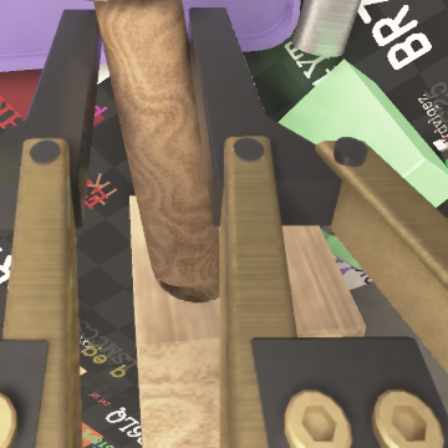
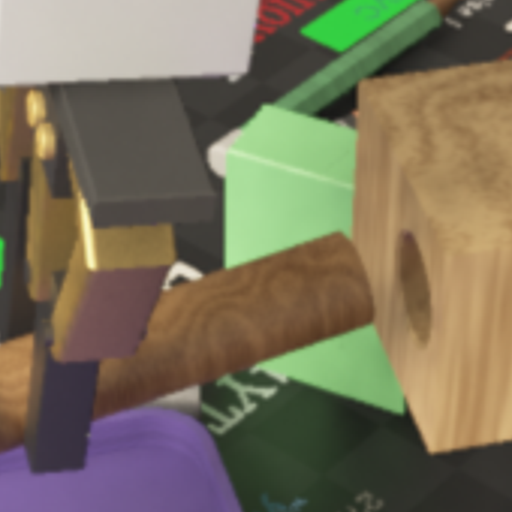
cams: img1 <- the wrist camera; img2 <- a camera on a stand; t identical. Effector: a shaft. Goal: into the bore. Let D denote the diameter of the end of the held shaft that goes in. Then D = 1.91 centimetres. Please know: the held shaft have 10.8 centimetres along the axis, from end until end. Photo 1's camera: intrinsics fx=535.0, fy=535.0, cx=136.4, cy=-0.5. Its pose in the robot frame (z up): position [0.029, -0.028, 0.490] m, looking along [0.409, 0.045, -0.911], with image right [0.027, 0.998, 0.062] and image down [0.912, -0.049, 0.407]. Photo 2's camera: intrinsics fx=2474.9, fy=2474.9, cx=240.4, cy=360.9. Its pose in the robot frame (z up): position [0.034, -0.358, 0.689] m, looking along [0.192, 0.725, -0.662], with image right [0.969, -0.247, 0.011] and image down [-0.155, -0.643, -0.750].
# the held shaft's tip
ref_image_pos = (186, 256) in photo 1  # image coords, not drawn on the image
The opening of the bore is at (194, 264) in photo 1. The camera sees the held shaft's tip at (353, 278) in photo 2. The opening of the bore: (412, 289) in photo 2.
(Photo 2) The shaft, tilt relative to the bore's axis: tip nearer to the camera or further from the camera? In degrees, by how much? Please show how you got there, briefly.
If it were straight, the shaft would be seen about 76° from end-on
It's seen about 74° from end-on
Its rear end leans 76 - 74 = 2° nearer to the camera, so its tip points further from the camera
So: further, 2°

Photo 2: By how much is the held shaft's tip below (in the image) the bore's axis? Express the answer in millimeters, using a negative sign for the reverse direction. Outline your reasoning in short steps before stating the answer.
Tip at (353, 278), bore at (412, 289)
Gap along the axis ≈ 13.5 mm
Pushed straight in, it lands at (421, 267)
Its miss has a component of 20.2 px toward the top of the picture
Scale that way ≈ 5.19 px/mm
Offset = 20.2 / 5.19 = 3.9 mm
So: -3.9

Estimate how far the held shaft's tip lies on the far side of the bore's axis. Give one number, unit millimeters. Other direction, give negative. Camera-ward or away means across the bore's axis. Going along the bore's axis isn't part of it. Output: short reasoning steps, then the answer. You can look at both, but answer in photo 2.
Photo 2: tip at (353, 278), bore at (412, 289)
Photo 1: tip at (186, 256), bore at (194, 264)
Let g be the gap along the axis, d the offset away from photo 2's camera, and s the offset downward in photo 2
s ≈ -3.9 mm
In photo 2 it looks 10.8 mm out along the axis: 0.96 g + 0.26 d = 10.8
In photo 1 it looks -2.1 mm across the axis (right is positive): 0.62 d - 0.78 s = -2.1
Solving: g = 13.5 mm, d = -8.3 mm
So: -8.3
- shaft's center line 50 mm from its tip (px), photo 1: (154, 88)
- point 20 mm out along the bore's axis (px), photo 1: (195, 212)
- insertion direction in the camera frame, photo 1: [0.03, 0.91, 0.41]
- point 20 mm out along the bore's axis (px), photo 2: (313, 304)
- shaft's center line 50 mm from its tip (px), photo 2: (108, 362)
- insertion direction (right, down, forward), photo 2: [0.97, -0.15, 0.19]
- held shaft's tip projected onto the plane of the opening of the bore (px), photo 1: (185, 291)
